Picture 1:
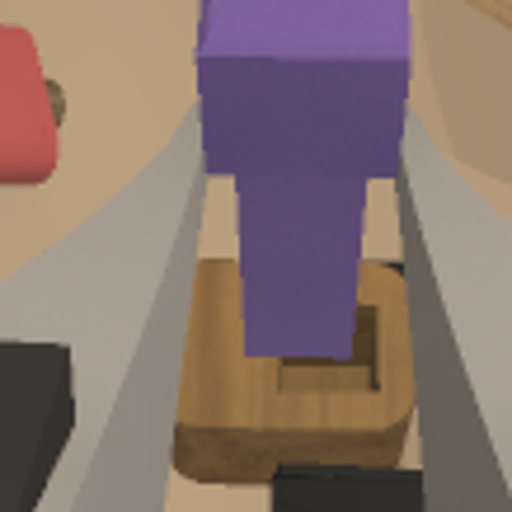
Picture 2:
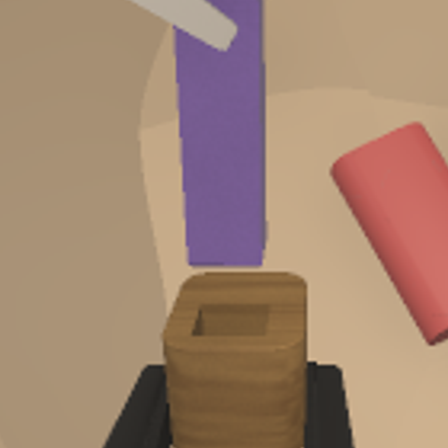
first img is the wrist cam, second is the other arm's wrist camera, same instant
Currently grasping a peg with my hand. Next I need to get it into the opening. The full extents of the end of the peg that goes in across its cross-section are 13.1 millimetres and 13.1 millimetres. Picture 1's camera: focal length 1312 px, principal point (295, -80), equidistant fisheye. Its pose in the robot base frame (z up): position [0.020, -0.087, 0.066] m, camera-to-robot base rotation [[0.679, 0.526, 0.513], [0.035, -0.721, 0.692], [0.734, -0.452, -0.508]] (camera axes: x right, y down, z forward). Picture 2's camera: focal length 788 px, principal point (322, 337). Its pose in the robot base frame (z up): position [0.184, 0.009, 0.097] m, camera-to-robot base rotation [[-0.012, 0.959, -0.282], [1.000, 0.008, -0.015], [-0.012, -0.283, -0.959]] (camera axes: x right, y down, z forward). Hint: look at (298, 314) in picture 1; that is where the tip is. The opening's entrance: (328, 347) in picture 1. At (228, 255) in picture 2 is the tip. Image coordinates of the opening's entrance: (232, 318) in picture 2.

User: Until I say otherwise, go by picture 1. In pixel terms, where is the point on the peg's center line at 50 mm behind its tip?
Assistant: (303, 71)
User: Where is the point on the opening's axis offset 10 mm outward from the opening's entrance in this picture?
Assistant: (331, 314)
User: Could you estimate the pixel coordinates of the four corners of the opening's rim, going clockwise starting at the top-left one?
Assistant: (280, 302), (378, 304), (379, 393), (277, 391)
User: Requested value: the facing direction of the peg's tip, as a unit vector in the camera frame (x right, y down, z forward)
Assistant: [-0.01, 0.71, 0.71]
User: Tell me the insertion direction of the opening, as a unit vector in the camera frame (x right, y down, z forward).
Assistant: [-0.01, 0.69, 0.72]
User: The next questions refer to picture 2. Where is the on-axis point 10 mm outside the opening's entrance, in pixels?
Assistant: (229, 268)
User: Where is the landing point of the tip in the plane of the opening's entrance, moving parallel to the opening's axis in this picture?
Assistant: (231, 309)
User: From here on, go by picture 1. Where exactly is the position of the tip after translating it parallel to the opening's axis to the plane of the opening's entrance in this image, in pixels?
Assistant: (297, 350)
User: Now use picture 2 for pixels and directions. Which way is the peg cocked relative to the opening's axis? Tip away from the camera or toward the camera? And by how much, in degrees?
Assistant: toward, 0.2°
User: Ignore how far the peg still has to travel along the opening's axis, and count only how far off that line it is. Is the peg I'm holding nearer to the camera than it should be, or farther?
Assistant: It's farther than it should be.
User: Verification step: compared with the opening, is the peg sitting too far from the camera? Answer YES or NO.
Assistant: YES
